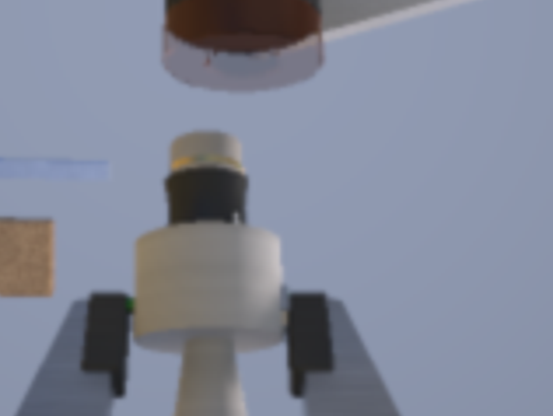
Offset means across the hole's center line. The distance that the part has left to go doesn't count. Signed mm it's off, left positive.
6.1 mm
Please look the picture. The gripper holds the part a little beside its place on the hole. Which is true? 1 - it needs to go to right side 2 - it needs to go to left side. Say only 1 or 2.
1
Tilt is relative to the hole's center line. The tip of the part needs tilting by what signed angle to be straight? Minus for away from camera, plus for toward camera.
+6°
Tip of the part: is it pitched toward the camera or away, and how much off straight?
Away, 6°
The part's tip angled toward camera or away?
away
